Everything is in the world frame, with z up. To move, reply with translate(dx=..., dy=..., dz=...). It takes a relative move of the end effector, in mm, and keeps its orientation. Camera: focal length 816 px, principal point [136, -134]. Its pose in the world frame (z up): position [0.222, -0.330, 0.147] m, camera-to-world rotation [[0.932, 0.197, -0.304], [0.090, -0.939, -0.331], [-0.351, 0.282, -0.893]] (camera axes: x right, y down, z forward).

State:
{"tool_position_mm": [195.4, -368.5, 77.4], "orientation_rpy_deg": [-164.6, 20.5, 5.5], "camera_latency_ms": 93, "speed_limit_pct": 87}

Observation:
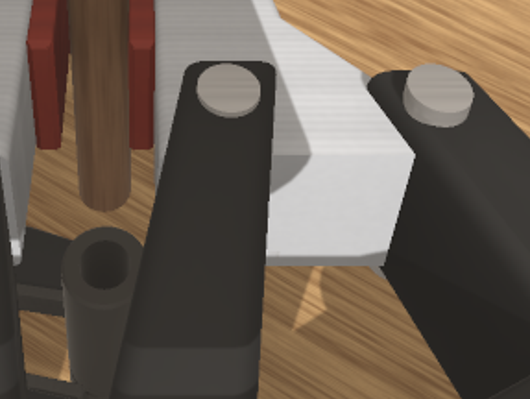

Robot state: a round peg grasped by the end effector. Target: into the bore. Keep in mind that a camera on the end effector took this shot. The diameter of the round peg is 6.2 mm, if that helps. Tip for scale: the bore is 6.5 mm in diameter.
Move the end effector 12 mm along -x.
translate(dx=-12.0, dy=0.0, dz=0.0)

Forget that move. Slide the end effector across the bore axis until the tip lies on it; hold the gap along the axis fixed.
translate(dx=0.5, dy=-0.5, dz=1.8)
